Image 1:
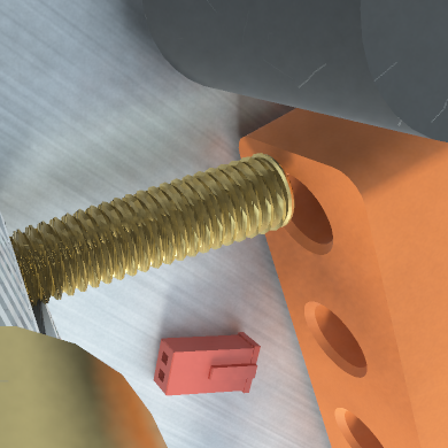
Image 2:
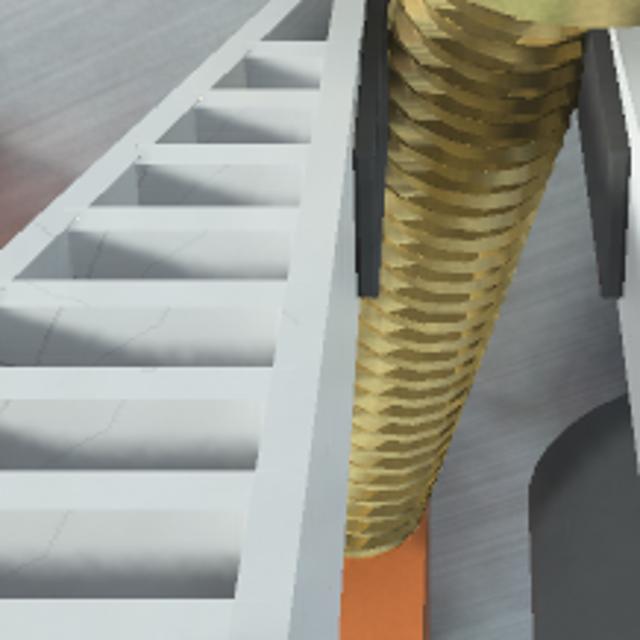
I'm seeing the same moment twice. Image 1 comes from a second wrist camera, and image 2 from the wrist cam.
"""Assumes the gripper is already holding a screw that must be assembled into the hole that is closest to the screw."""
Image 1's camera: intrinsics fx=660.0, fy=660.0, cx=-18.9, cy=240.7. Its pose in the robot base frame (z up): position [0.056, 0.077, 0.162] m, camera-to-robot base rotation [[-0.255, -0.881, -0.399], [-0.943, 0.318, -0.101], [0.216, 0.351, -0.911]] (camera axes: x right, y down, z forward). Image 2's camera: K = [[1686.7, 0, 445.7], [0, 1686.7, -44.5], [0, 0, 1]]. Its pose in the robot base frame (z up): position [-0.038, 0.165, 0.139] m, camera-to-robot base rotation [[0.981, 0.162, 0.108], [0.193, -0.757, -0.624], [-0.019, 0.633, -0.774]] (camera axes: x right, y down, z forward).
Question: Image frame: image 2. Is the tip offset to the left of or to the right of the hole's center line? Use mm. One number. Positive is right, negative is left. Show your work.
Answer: Tip at [347, 489], hole at [268, 514]
Gap along the axis ≈ 4.8 mm
Pushed straight in, it lands at [348, 512]
Its miss has a component of 80.1 px right
Scale that way ≈ 8.22 px/mm
Offset = 80.1 / 8.22 = 9.7 mm
Final answer: 9.7

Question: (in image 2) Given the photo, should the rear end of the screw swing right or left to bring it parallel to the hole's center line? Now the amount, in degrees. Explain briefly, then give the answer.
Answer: Tip at [347, 489]
50 mm back along its center line: [433, 214]
If it were straight, that would be at [330, 208]
The difference has a component of 102.3 px right
At about 9.78 px/mm, that's 102.3 / 9.78 = 10.5 mm
Its rear end leans asin(10.5 / 50) = 12° that way, so its tip points left
Final answer: 12 degrees left
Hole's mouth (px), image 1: [298, 213]
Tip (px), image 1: [271, 189]
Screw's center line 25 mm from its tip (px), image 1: [180, 219]
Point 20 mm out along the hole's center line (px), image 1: [231, 250]
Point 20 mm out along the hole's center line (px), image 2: [257, 416]
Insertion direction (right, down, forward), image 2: [0.00, 0.77, 0.63]
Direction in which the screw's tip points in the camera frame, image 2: [-0.21, 0.76, 0.61]
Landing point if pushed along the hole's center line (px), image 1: [288, 180]

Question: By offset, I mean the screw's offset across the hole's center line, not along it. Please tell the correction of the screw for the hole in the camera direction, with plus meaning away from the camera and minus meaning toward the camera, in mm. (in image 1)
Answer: +5.0 mm

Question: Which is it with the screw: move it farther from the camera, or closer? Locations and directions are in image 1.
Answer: Move it farther from the camera, 5.0 mm.
